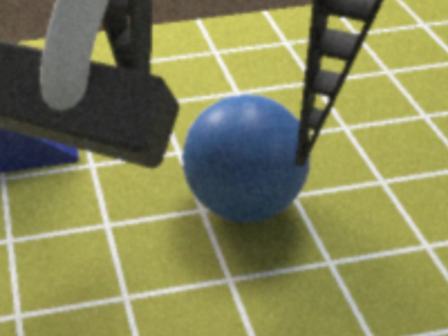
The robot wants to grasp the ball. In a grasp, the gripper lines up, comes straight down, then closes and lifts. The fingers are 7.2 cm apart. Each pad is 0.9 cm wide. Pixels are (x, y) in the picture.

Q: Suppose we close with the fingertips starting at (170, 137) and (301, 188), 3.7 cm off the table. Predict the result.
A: It's held firmly, and lifts cleanly.
